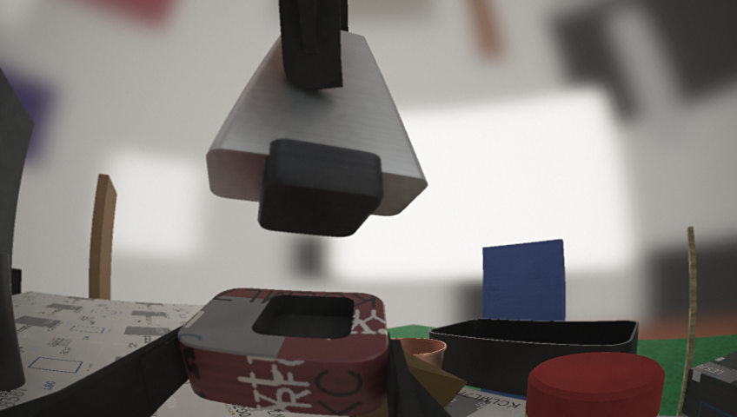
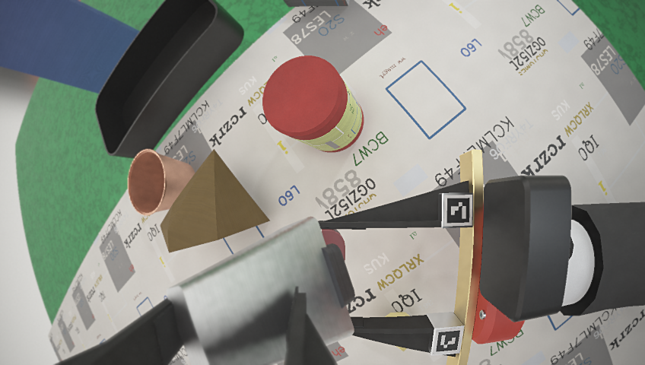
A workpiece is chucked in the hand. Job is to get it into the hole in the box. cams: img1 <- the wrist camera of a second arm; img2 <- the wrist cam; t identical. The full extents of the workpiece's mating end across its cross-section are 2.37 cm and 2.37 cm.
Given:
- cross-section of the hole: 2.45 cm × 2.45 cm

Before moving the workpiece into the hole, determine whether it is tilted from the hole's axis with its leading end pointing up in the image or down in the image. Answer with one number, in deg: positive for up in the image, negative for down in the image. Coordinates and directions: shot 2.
3

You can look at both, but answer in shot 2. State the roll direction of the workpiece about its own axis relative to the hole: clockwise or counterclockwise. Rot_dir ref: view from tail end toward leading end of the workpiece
Counterclockwise

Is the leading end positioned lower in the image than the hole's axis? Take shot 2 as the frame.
No

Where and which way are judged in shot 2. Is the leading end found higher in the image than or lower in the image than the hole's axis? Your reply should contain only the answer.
Higher

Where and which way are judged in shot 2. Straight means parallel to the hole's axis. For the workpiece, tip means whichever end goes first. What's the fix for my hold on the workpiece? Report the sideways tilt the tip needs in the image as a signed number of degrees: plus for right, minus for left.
-34°

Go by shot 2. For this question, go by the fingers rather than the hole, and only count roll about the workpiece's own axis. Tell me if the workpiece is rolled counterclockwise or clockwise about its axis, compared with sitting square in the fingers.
Counterclockwise
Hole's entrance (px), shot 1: x=306, y=314
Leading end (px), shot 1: x=315, y=215
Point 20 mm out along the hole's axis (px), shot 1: x=302, y=240
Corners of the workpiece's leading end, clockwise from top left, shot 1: x=266, y=181, x=386, y=197, x=350, y=238, x=258, y=229
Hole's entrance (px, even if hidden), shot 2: x=302, y=271
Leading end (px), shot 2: x=324, y=276
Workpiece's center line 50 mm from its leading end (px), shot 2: x=221, y=322
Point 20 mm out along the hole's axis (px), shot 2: x=299, y=282
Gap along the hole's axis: 28.0 mm
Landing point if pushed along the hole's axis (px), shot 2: x=323, y=261
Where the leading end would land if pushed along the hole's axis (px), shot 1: x=319, y=334

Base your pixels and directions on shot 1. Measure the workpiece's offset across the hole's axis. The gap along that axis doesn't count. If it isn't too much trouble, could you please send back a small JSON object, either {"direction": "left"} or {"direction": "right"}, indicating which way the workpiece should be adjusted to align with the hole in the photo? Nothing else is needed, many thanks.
{"direction": "left"}

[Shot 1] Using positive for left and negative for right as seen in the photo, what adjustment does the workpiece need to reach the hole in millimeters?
+3.0 mm

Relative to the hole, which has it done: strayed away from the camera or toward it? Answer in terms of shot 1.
toward

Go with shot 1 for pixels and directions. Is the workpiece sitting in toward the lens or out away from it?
in
